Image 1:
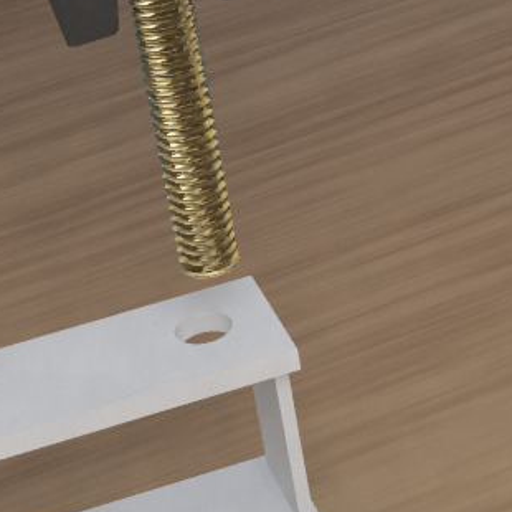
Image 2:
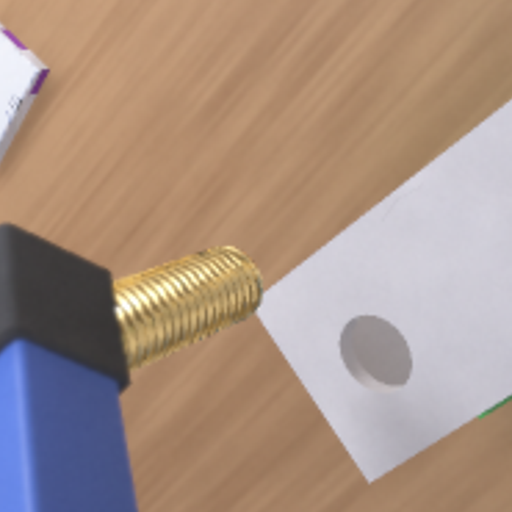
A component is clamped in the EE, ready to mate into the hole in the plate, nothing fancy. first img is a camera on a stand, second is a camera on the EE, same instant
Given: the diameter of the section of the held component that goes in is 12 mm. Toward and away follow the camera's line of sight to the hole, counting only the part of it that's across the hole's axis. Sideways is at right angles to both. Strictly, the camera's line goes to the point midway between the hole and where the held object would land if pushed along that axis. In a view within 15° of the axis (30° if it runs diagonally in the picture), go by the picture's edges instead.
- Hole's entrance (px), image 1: (203, 327)
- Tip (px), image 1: (210, 264)
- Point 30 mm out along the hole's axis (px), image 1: (178, 204)
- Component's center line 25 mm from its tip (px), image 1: (188, 150)
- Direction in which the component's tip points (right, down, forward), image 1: [0.17, 0.89, 0.43]
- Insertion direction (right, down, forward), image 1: [0.17, 0.87, 0.47]
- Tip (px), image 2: (231, 281)
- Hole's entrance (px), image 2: (374, 353)
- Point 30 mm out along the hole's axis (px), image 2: (290, 393)
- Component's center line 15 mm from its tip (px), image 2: (182, 301)
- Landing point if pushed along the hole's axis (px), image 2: (303, 260)
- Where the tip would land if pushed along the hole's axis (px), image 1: (230, 369)
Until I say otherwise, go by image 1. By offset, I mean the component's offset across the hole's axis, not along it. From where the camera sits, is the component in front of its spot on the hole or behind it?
in front
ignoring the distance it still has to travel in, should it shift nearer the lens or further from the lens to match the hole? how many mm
further from the lens, 17.8 mm
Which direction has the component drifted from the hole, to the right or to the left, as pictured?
It has drifted to the right.
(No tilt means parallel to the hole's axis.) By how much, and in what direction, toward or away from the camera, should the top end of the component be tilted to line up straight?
2.4° toward the camera
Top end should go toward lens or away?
toward
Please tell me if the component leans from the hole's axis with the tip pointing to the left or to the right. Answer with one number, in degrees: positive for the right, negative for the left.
-0.5
